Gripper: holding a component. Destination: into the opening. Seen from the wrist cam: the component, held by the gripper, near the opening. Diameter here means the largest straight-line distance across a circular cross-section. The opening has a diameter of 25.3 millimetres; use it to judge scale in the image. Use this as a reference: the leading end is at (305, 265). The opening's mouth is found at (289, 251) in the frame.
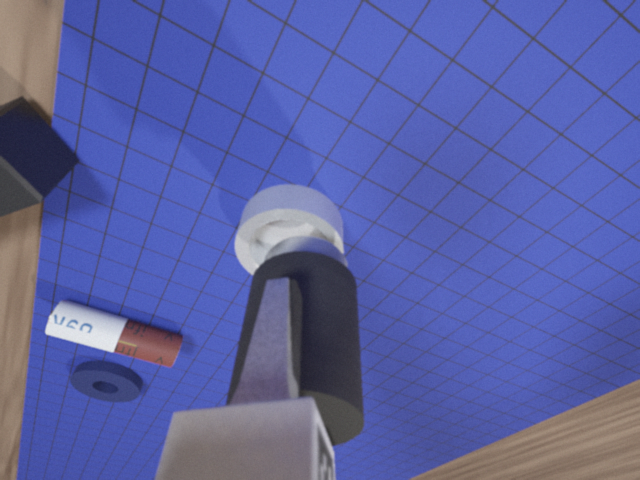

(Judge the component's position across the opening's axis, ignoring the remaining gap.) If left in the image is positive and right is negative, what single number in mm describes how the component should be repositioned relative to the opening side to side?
+5.5 mm
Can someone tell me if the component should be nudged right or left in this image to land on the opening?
It should be nudged left.
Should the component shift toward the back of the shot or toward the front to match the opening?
Toward the back
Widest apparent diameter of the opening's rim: 81 px
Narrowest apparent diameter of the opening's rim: 58 px
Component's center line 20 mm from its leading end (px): (301, 320)
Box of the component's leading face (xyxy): [266, 235, 345, 290]
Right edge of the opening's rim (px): (329, 255)
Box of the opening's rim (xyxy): [248, 220, 329, 278]
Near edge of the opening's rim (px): (291, 220)
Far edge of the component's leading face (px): (302, 290)
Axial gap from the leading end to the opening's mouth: 6.7 mm
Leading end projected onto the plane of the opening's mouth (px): (307, 249)
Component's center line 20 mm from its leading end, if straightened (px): (301, 320)
